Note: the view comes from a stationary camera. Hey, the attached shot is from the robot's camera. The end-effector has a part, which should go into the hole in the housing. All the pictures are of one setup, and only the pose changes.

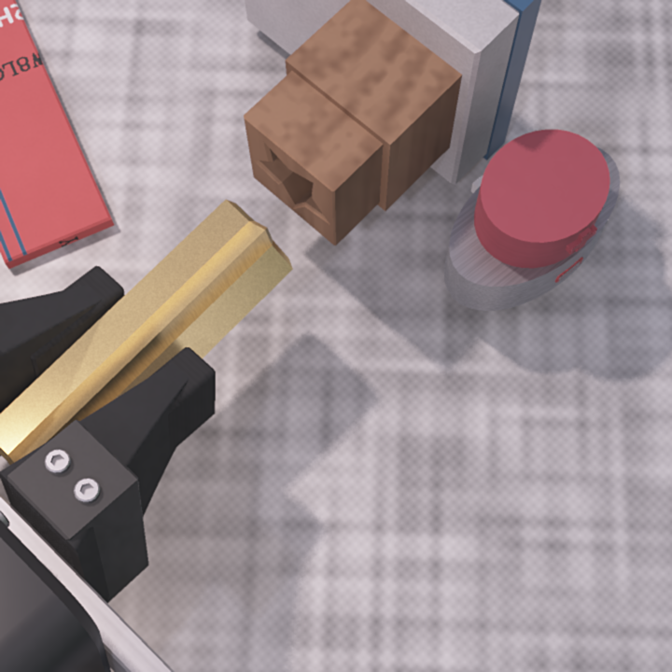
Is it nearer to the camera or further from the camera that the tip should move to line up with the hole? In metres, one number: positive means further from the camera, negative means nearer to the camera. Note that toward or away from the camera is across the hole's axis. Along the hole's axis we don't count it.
0.003

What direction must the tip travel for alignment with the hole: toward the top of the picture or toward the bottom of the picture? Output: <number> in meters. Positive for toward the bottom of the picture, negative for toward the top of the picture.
-0.003

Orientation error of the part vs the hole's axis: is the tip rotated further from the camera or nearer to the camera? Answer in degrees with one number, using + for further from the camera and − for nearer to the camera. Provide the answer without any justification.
-3

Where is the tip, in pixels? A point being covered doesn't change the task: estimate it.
[260, 232]

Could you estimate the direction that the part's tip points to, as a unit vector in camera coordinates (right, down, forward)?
[0.69, -0.70, 0.18]

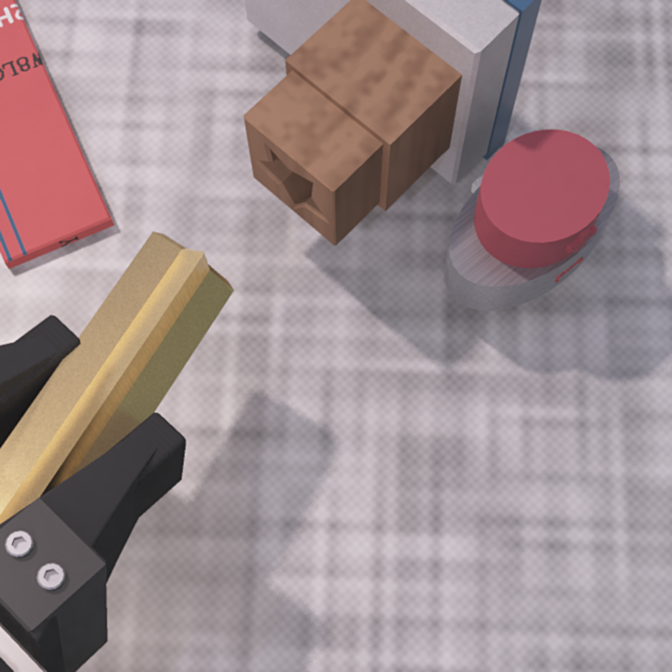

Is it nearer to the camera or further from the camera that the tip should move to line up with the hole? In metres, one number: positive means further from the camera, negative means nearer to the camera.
0.007

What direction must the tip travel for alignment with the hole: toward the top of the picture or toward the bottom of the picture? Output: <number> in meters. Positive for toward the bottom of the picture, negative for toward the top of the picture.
0.003

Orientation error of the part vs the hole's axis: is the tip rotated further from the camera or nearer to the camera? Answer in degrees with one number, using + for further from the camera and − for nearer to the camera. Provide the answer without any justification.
8

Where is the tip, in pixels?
[192, 260]

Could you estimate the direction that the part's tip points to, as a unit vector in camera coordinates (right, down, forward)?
[0.49, -0.80, 0.34]

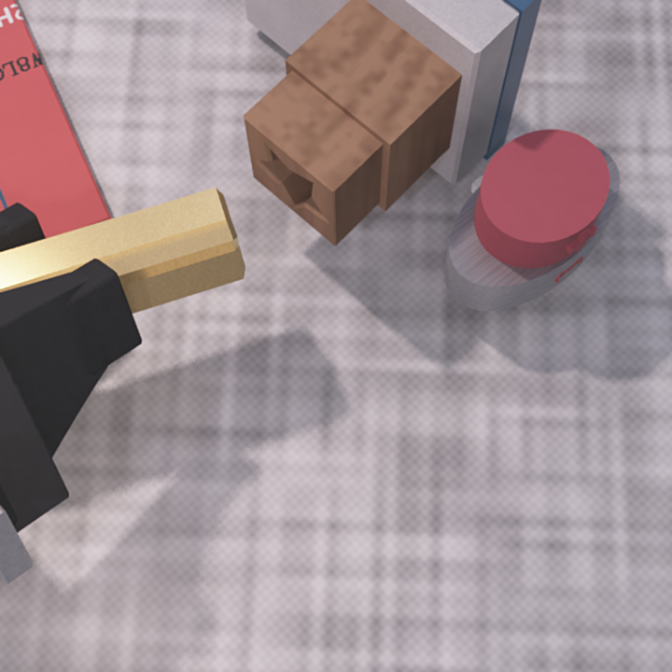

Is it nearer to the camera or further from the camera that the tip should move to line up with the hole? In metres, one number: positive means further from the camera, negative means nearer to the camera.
0.003

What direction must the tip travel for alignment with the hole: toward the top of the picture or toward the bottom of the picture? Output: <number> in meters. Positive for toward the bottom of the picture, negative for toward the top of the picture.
0.001

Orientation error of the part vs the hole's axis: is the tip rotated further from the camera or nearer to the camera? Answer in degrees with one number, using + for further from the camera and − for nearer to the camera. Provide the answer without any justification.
-11

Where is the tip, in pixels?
[233, 229]

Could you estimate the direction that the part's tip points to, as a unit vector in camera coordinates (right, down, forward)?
[0.95, -0.30, 0.10]

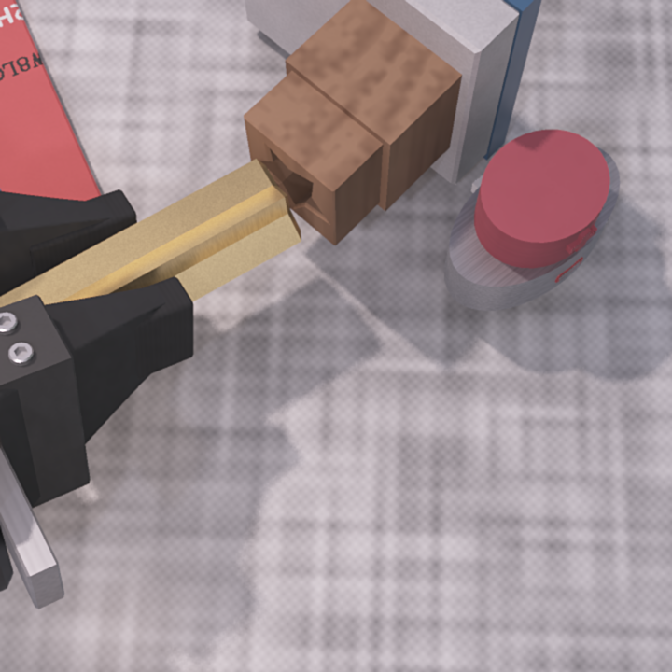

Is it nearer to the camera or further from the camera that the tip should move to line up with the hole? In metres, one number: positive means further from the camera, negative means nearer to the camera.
-0.003

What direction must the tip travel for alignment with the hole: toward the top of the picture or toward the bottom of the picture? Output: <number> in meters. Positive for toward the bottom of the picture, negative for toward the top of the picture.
-0.001

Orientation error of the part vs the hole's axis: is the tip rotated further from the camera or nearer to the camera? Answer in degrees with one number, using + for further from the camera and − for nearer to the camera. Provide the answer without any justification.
-6

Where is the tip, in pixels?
[281, 198]

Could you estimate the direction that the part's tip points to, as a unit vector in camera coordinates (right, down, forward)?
[0.85, -0.49, 0.17]

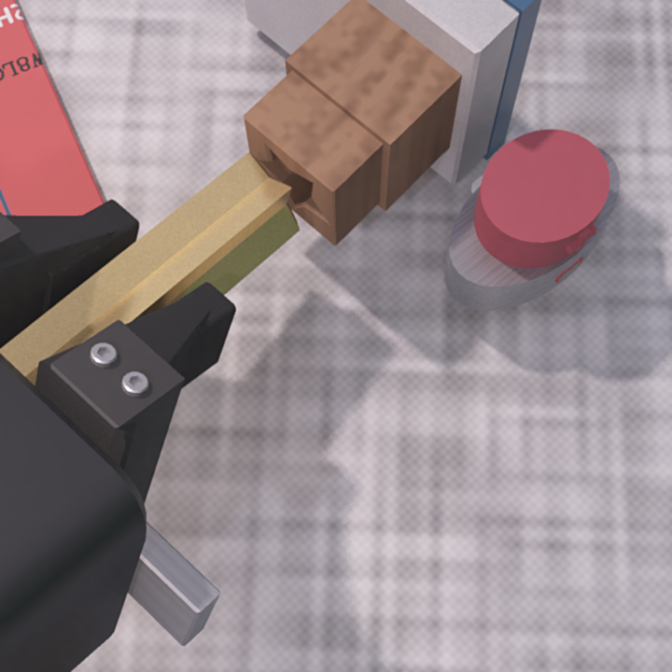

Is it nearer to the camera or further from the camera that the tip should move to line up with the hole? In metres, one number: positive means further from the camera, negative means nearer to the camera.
-0.001

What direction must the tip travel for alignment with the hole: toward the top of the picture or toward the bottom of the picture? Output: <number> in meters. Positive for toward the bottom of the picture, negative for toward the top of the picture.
0.002

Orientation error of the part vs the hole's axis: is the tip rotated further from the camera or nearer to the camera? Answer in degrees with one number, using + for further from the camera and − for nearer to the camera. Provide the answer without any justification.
11

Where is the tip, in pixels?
[270, 190]

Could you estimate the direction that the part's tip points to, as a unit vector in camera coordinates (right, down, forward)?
[0.66, -0.62, 0.42]

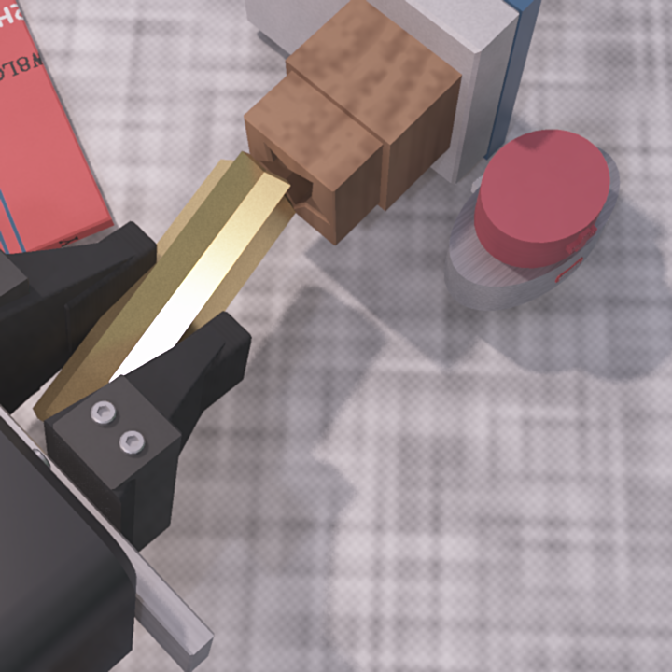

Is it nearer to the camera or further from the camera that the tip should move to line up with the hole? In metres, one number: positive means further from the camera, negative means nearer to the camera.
-0.002

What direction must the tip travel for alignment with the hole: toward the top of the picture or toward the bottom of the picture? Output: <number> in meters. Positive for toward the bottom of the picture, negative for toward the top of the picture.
0.005

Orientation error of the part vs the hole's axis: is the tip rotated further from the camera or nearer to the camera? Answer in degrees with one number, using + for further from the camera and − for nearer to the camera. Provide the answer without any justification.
3

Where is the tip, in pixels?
[263, 177]

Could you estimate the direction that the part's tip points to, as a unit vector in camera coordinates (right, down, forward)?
[0.54, -0.79, 0.27]

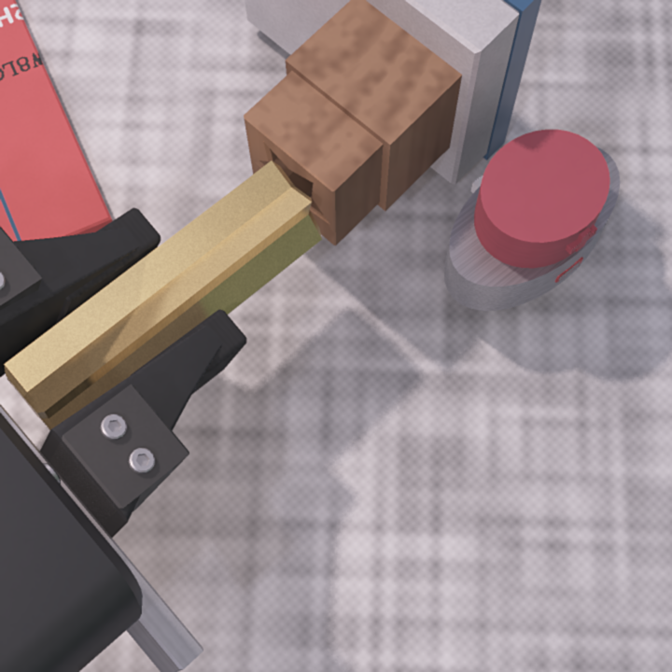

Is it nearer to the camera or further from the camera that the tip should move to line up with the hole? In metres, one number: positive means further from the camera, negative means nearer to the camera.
0.006

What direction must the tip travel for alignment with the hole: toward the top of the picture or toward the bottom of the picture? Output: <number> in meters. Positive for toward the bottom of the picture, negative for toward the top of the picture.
-0.003

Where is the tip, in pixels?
[294, 196]

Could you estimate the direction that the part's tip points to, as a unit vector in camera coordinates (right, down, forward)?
[0.74, -0.62, 0.26]

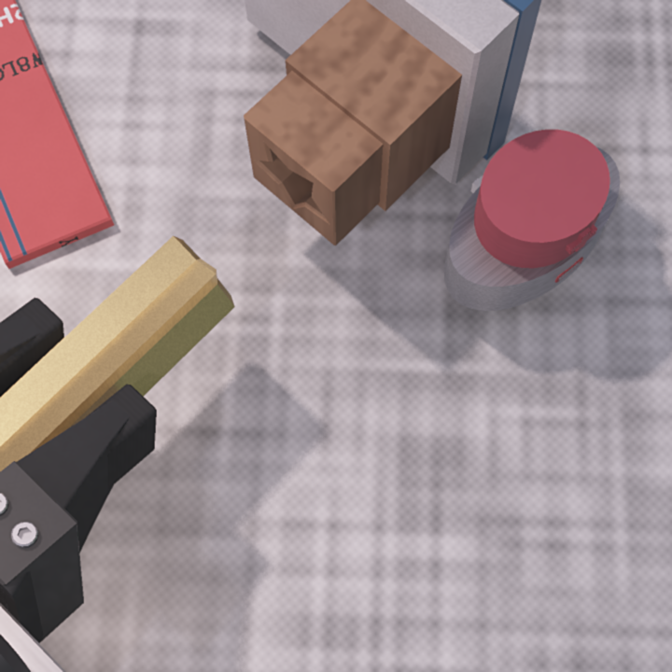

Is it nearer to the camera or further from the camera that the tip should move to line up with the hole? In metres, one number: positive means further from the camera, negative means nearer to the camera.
0.000

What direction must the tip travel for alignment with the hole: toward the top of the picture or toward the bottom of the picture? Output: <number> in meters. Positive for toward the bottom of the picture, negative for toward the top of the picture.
0.000

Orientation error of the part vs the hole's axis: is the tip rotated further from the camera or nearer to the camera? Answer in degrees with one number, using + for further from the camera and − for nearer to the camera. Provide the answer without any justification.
0

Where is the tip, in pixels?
[203, 267]

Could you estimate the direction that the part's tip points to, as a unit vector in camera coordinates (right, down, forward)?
[0.68, -0.69, 0.24]
